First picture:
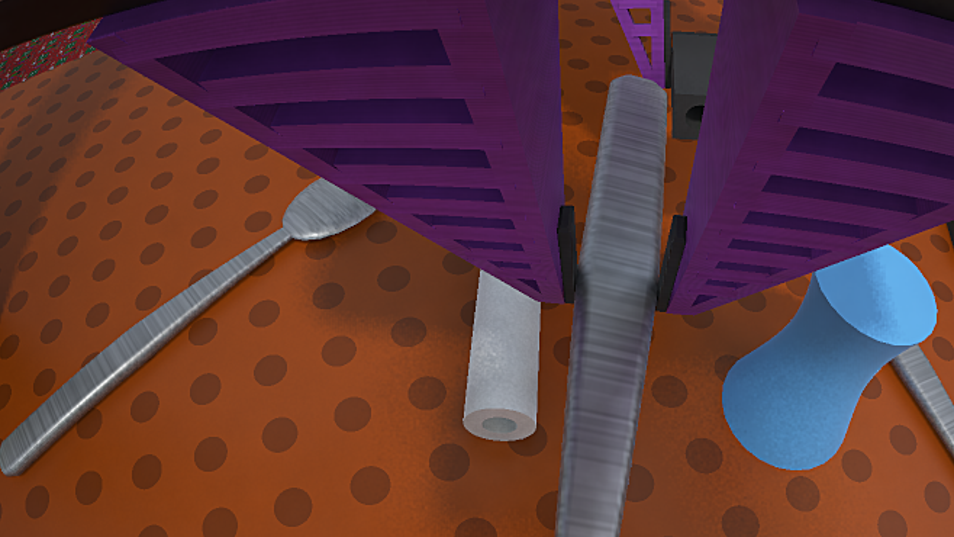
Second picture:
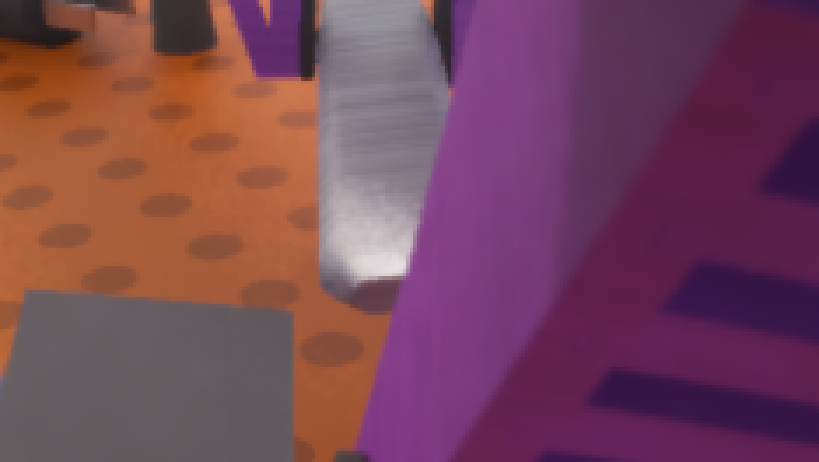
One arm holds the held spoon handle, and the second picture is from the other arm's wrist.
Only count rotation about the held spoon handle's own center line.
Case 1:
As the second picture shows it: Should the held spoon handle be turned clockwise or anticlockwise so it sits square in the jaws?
clockwise
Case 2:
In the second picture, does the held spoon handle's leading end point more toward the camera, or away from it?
toward
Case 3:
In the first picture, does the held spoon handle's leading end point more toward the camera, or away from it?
away
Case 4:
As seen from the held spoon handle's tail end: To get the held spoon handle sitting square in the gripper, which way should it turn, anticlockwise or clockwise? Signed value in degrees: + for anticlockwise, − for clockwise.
12
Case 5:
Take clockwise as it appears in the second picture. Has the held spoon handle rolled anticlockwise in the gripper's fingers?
yes
